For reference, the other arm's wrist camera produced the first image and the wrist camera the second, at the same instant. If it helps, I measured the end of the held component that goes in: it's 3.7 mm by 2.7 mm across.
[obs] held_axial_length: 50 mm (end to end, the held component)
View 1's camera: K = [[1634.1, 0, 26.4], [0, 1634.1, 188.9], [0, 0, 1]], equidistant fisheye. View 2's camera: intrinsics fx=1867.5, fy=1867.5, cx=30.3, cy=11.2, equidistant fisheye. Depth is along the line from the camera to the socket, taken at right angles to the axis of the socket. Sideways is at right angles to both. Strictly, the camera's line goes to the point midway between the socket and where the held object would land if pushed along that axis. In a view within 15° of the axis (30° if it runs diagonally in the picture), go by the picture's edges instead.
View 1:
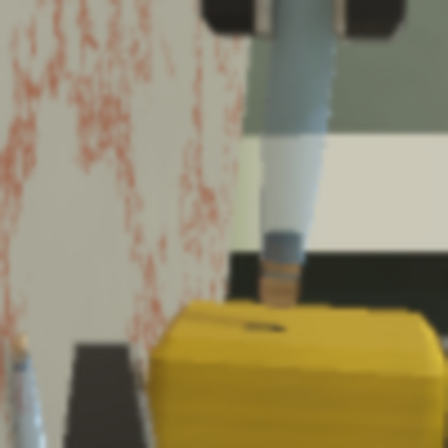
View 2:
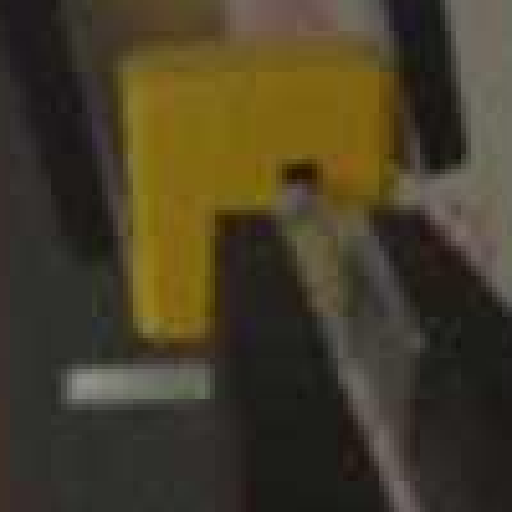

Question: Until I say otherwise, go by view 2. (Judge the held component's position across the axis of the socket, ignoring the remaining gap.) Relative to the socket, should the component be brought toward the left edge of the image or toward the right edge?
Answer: It should be brought toward the right edge.
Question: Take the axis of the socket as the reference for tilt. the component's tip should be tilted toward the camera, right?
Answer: yes
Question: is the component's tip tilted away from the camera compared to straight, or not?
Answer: yes
